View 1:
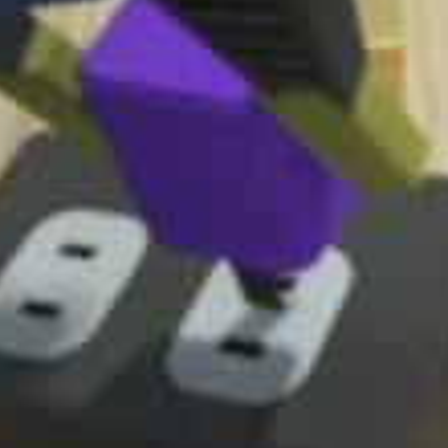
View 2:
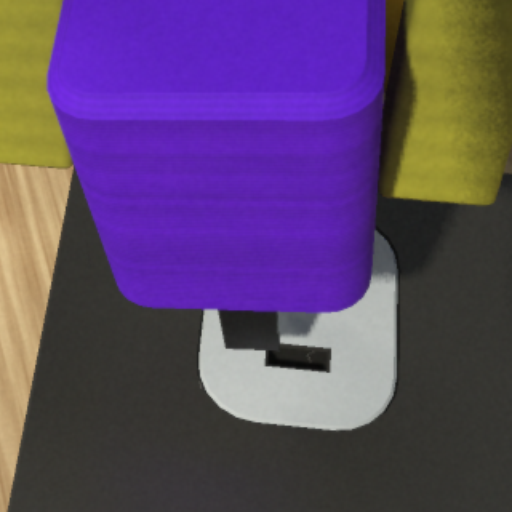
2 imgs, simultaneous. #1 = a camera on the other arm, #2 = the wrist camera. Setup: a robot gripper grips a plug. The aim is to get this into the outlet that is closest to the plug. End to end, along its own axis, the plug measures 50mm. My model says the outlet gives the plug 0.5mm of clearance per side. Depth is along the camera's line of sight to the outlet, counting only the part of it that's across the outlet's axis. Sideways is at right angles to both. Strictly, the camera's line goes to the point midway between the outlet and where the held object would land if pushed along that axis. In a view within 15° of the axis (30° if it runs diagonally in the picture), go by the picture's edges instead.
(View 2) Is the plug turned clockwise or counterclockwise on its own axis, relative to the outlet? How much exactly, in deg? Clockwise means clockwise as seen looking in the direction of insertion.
0°
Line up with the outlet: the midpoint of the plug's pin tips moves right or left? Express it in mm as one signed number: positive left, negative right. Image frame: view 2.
-6
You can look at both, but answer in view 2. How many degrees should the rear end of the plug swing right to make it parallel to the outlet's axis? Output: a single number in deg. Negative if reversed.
+8
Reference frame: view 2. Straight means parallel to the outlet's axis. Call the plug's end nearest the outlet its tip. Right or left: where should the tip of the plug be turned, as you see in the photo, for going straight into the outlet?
left
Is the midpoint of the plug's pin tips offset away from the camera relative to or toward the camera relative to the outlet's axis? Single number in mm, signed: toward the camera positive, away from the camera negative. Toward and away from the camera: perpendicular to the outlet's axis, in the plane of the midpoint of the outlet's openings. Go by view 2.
+4
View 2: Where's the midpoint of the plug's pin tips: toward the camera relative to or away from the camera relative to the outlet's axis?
Toward
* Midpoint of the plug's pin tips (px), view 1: (282, 273)
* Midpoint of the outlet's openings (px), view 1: (258, 314)
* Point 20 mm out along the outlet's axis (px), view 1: (213, 233)
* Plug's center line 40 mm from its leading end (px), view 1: (218, 85)
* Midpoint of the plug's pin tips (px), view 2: (256, 297)
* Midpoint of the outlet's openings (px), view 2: (300, 312)
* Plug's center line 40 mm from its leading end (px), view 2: (227, 74)
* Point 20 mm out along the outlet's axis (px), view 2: (320, 230)
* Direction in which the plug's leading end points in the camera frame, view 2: [0.13, 0.50, 0.86]
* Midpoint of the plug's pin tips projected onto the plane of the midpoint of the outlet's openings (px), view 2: (252, 328)
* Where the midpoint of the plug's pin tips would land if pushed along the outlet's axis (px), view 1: (299, 305)
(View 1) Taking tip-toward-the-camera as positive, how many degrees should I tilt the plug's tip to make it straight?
6 degrees
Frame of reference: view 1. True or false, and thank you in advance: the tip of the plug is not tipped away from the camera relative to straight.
False
